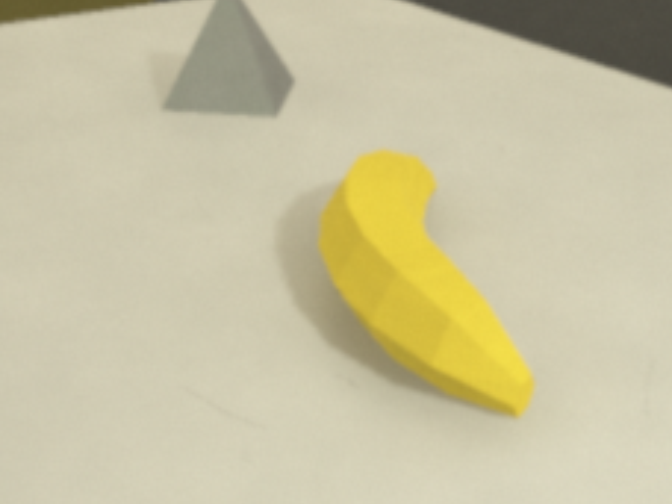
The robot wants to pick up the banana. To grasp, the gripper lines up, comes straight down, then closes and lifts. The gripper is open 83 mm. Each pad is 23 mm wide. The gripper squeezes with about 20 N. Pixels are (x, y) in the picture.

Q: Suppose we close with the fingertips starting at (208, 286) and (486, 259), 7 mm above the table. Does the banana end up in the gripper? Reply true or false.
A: true
